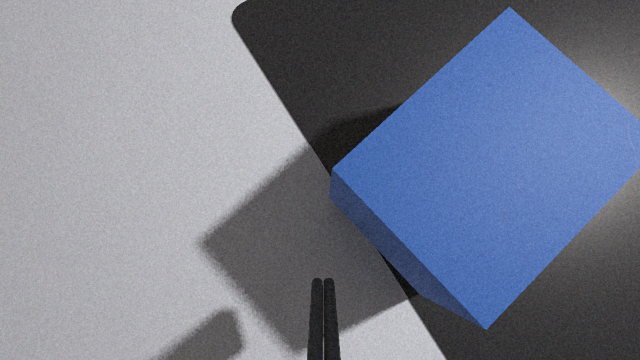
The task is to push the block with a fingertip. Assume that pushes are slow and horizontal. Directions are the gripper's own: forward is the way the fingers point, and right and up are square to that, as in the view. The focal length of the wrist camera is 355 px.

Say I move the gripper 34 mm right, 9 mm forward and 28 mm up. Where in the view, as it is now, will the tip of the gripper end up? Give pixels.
(427, 207)

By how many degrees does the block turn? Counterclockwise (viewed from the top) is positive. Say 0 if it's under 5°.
0

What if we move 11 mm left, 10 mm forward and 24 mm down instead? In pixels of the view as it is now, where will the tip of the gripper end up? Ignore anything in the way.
(290, 357)

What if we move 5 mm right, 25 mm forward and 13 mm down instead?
(337, 303)

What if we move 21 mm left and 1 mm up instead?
(255, 303)

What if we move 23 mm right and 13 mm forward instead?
(388, 284)

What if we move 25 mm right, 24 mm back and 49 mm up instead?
(434, 147)

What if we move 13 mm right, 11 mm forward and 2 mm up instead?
(361, 282)
